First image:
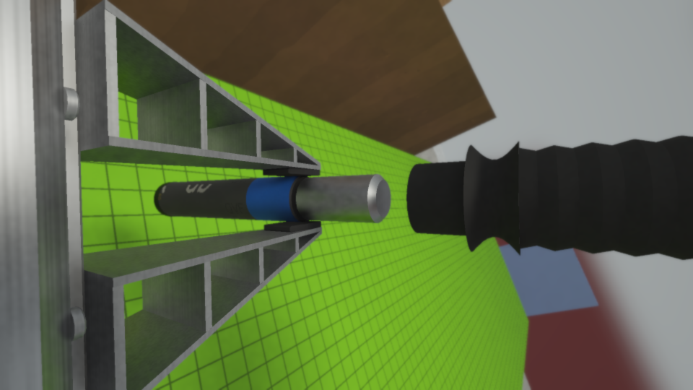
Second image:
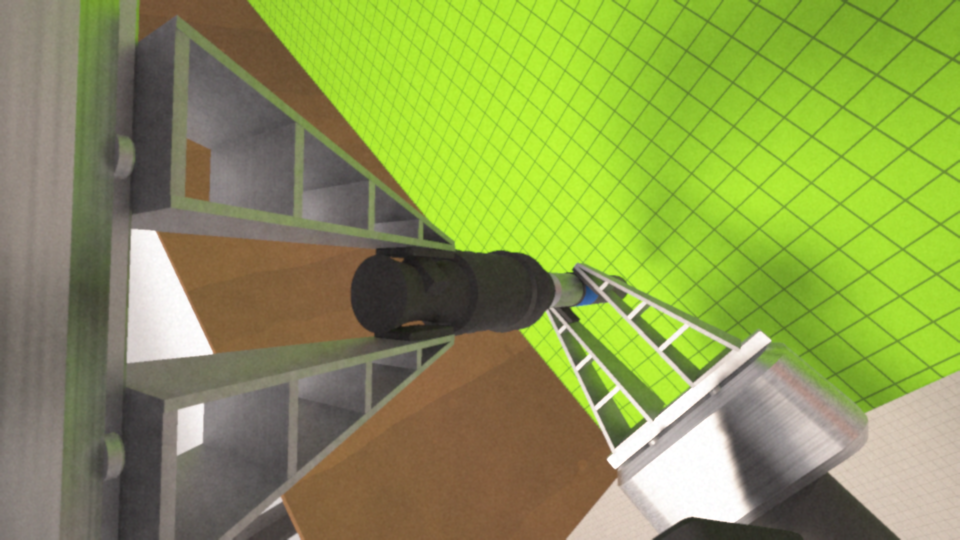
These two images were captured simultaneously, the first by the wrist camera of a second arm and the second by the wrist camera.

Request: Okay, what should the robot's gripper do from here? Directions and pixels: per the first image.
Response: It's lined up and straight, so slide it straight on.
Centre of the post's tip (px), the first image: [383, 198]
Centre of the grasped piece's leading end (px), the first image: [417, 198]
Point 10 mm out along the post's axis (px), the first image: [412, 198]
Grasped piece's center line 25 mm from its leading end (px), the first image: [506, 198]
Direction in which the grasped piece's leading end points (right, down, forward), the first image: [-0.86, 0.01, 0.50]
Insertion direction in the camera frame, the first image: [-0.86, 0.01, 0.50]
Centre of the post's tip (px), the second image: [542, 290]
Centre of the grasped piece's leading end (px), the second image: [531, 290]
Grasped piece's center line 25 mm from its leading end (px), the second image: [503, 291]
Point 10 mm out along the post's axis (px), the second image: [533, 290]
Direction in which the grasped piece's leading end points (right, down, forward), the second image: [0.53, 0.03, 0.85]
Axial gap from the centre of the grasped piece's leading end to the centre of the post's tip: 11.6 mm
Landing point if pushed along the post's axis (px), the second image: [542, 290]
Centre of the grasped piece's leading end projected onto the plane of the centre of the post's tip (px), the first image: [383, 198]
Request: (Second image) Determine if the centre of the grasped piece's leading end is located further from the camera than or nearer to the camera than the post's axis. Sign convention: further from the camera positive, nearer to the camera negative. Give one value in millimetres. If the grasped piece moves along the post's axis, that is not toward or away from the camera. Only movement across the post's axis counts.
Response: 0.0
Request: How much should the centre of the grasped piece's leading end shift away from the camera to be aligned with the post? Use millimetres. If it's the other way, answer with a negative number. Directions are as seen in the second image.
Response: 0.0
